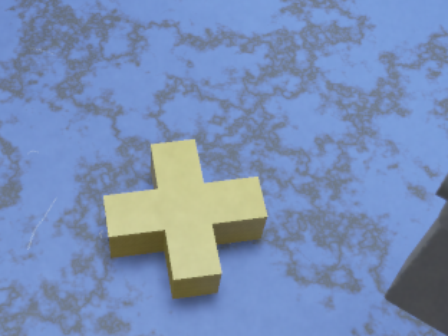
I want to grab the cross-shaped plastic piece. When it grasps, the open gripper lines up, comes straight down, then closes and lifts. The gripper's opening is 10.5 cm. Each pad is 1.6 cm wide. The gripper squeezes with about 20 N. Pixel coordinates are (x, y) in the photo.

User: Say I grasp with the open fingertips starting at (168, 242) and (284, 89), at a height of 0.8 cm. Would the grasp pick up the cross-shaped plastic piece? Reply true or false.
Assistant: false
